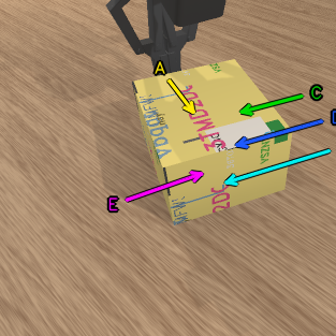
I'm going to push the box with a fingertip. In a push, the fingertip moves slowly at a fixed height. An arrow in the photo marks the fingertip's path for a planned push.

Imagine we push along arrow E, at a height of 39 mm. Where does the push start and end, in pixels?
From (127, 199) to (201, 173)

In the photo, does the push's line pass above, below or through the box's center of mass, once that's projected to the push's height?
Below it

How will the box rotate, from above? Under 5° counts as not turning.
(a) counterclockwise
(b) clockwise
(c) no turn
a
